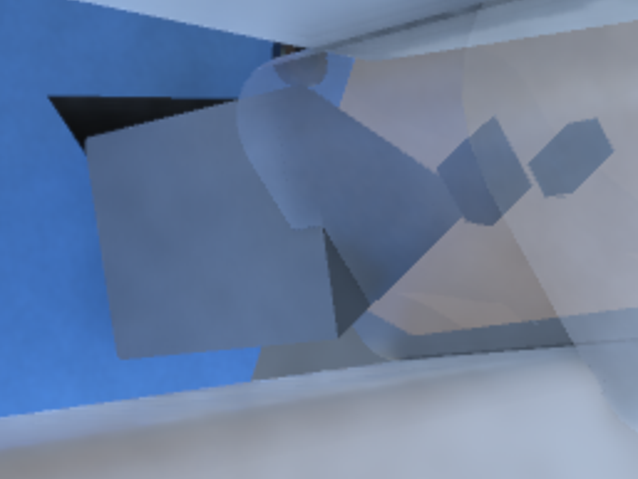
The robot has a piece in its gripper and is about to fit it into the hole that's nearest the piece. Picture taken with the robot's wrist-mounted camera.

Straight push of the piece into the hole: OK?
No. Roll the piece 29° counterclockwise, as seen from its back end. Move the piece 6.3 mm toward the top of the picture and 2.4 mm to the far side. Then guide it straight in.
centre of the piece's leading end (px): (153, 246)
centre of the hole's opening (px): (155, 161)
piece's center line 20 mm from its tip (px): (320, 217)
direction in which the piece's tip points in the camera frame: [-0.78, 0.04, 0.63]
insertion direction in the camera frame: [-0.78, 0.04, 0.63]
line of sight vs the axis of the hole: 35°
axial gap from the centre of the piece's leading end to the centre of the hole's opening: 0.5 mm
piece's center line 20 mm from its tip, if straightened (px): (320, 217)
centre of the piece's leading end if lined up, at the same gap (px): (159, 160)
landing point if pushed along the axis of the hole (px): (149, 246)
